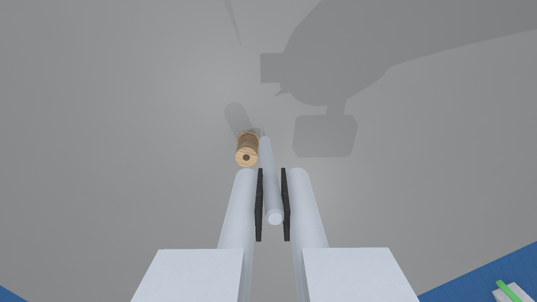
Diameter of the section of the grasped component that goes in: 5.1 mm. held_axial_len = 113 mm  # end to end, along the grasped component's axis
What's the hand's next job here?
Swing the grasped component's rear end 2.1 deg left, pivoting on its leading end. Shift the grasped component 10.9 mm left and 39.5 mm away from the camera. Then slide it straight in.
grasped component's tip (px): [262, 123]
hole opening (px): [246, 157]
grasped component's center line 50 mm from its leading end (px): [265, 148]
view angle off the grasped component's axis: 16.9 deg
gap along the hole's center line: 21.7 mm
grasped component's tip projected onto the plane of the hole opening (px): [262, 115]
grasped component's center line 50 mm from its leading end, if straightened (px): [262, 148]
